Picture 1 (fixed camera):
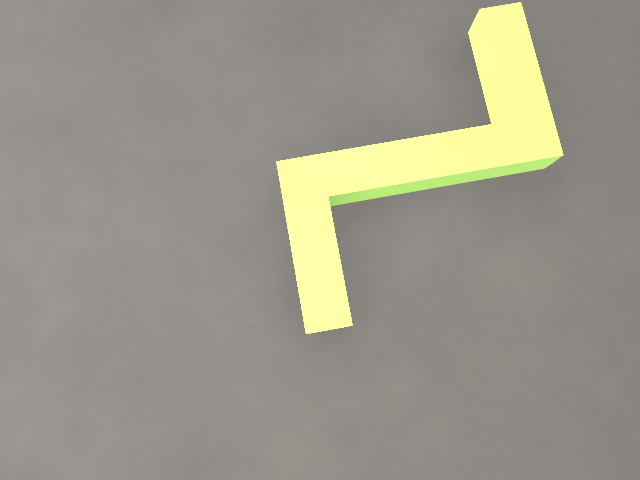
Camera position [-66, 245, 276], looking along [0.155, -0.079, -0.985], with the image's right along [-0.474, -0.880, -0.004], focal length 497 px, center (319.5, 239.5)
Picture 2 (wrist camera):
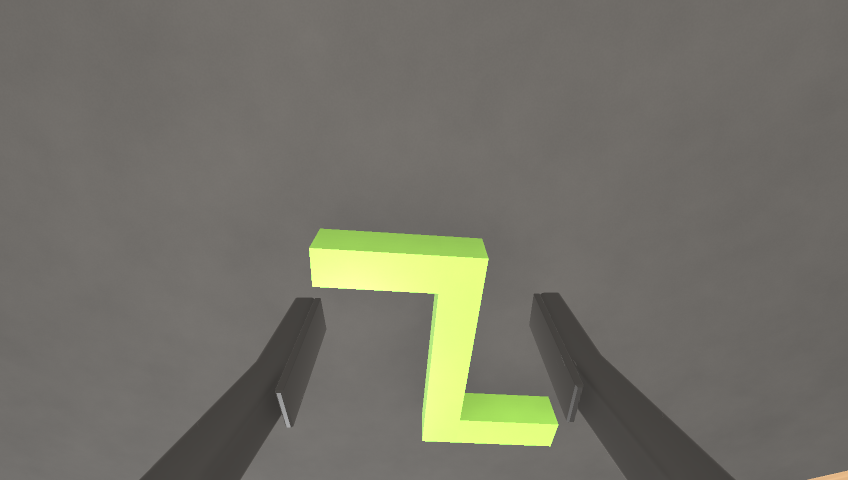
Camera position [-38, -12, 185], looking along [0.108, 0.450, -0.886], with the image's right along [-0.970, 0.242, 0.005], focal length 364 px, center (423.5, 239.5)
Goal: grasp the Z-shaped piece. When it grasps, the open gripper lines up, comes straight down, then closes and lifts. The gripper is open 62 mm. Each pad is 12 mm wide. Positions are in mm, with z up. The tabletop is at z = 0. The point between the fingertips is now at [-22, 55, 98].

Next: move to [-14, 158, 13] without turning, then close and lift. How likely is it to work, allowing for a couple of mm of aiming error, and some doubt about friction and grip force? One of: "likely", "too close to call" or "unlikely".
likely
